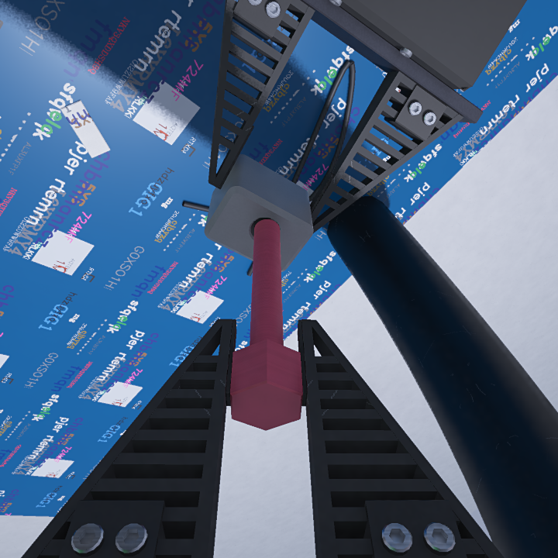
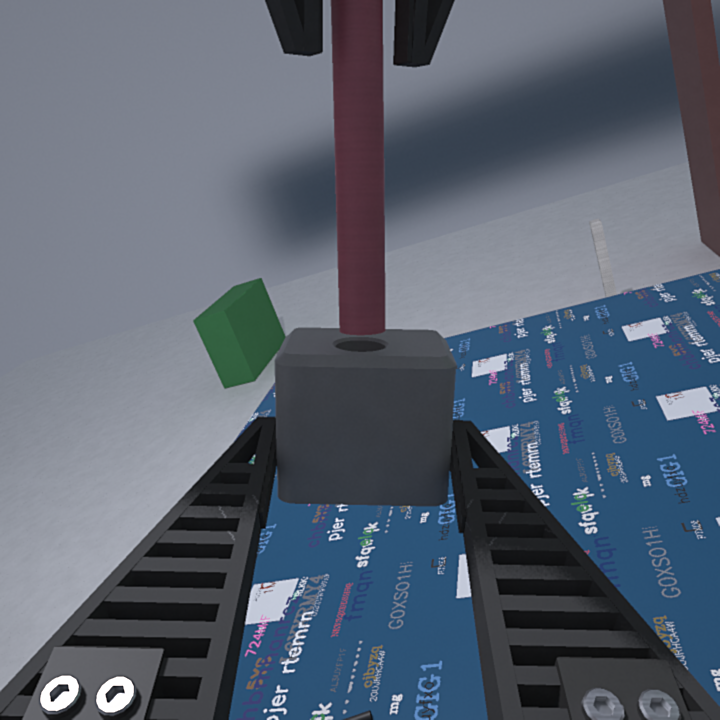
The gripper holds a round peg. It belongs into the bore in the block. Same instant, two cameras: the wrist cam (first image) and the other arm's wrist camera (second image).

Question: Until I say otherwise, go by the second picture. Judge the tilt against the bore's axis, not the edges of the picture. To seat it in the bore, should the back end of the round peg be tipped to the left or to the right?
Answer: right

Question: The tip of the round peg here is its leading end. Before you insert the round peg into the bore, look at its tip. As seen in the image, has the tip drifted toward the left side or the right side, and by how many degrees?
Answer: The right side, 2 degrees

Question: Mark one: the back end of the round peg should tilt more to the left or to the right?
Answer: right

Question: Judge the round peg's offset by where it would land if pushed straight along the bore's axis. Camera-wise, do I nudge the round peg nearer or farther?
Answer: farther

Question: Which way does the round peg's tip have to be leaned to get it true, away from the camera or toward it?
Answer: Away
